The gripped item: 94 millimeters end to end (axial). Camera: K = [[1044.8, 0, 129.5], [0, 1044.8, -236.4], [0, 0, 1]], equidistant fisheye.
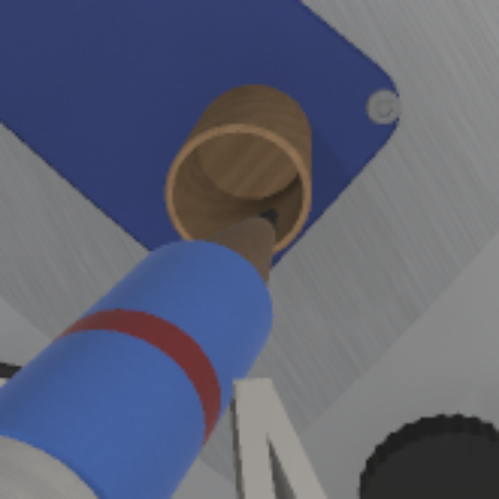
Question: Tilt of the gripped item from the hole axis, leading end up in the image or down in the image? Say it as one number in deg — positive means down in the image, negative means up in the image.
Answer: -2
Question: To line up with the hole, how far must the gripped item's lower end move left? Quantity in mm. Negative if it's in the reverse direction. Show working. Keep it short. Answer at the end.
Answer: Leading end at (272, 214), hole at (237, 195)
Gap along the axis ≈ 11.9 mm
Pushed straight in, it lands at (275, 194)
Its miss has a component of 37.2 px right
Scale that way ≈ 6.46 px/mm
Offset = 37.2 / 6.46 = 5.8 mm
Final answer: 5.8
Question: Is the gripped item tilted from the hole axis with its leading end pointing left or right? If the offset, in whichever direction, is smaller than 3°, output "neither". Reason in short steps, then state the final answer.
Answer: Leading end at (272, 214)
50 mm back along its center line: (164, 350)
If it were straight, that would be at (251, 343)
The difference has a component of 87.3 px left
At about 10.15 px/mm, that's 87.3 / 10.15 = 8.6 mm
Its tail end leans asin(8.6 / 50) = 10° that way, so its leading end points right
Final answer: Right
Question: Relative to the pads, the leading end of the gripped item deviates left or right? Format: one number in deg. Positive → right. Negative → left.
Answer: 20
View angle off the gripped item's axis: 21°
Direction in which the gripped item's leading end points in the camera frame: [0.34, 0.12, 0.93]
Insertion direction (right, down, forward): [0.17, 0.16, 0.97]
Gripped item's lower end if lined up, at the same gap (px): (231, 215)
